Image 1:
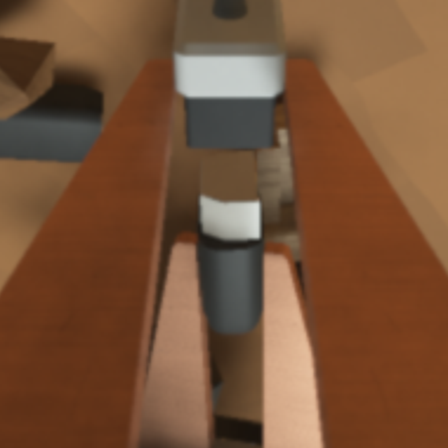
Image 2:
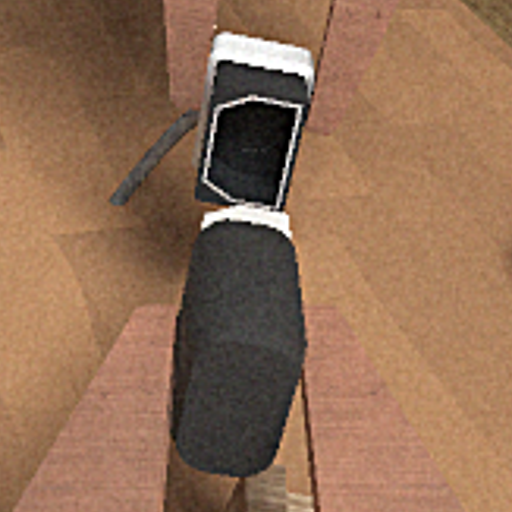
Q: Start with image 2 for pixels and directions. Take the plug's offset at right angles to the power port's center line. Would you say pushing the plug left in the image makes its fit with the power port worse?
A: Yes
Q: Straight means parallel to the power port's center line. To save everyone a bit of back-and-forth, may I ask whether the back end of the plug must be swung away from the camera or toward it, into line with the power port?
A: Away
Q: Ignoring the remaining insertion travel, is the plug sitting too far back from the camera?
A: Yes.
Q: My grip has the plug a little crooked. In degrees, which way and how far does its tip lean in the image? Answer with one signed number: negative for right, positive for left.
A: 2°
